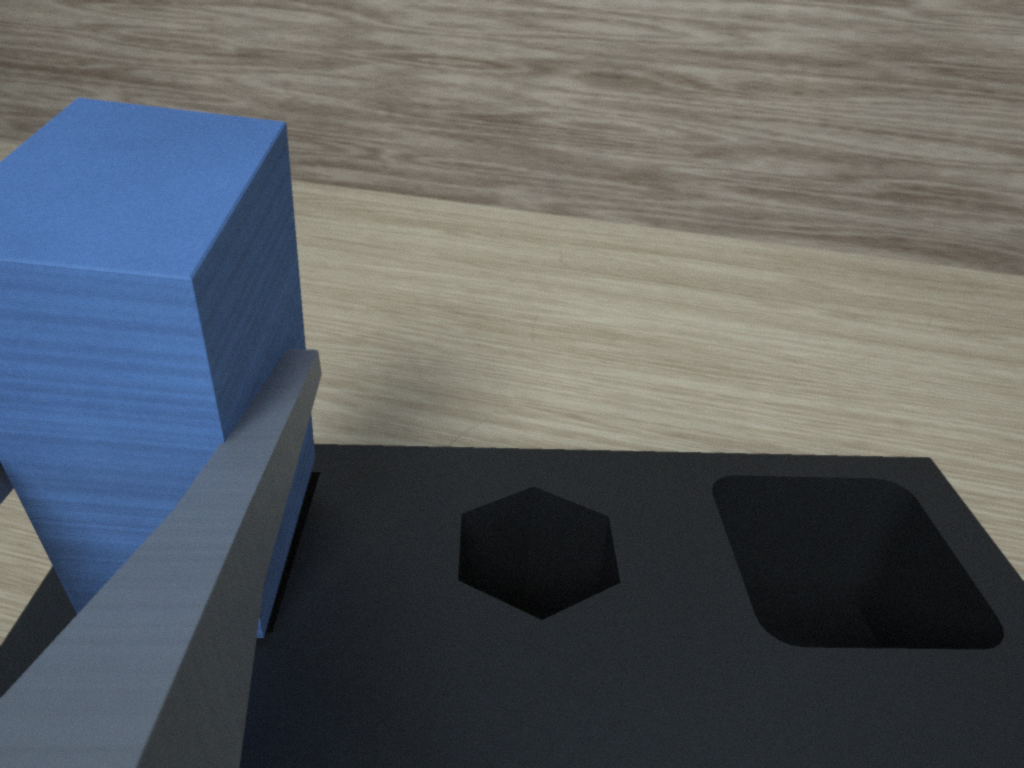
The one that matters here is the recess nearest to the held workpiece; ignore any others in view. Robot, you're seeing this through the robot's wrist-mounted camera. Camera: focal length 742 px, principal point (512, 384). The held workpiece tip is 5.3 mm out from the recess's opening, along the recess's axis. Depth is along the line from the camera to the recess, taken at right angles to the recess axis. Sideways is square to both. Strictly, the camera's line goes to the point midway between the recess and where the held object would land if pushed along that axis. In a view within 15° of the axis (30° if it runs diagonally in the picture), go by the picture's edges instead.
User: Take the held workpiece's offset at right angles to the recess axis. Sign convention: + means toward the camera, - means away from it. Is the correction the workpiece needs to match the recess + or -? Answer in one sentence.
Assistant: The correction is -.
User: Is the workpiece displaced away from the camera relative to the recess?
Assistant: No
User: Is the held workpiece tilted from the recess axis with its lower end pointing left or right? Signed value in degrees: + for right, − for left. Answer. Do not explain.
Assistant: 0
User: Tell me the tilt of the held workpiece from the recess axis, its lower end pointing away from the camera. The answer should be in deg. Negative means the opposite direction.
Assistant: 9
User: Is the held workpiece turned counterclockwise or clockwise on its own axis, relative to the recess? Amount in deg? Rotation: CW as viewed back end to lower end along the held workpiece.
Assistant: 1 degree clockwise
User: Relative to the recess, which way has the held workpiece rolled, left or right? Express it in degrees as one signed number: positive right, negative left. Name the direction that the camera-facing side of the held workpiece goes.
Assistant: -1
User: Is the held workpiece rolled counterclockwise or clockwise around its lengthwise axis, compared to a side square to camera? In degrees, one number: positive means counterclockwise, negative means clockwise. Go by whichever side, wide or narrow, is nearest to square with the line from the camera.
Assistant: -27
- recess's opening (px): (221, 541)
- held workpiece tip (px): (212, 532)
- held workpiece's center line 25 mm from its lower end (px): (193, 453)
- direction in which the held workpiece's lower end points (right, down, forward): [-0.12, 0.74, 0.66]
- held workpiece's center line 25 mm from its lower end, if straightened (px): (189, 441)
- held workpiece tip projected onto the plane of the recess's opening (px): (217, 549)
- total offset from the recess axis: 2.6 mm
